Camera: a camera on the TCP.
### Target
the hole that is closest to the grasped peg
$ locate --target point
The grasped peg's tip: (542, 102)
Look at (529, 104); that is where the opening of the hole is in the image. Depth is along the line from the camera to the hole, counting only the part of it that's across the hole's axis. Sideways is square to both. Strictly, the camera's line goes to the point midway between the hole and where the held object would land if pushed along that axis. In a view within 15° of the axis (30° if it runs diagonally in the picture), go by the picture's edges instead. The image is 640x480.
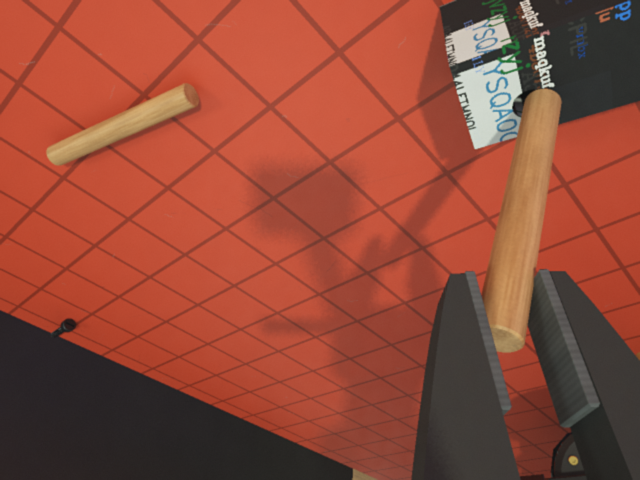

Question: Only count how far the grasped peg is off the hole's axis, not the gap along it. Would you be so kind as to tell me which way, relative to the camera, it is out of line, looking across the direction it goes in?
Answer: Toward the camera
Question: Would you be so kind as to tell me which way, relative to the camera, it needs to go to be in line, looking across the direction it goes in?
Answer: Away from the camera
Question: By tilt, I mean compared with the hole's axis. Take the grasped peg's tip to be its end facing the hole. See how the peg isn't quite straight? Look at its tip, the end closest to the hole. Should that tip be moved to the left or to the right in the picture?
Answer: Left
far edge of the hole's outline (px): (534, 116)
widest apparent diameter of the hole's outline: 37 px
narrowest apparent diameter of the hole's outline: 27 px
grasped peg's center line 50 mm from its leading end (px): (519, 227)
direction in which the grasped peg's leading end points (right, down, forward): [0.37, -0.74, 0.56]
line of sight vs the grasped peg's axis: 34 deg
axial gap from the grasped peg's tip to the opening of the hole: 0.4 cm
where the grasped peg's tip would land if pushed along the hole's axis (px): (539, 94)
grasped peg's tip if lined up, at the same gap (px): (532, 112)
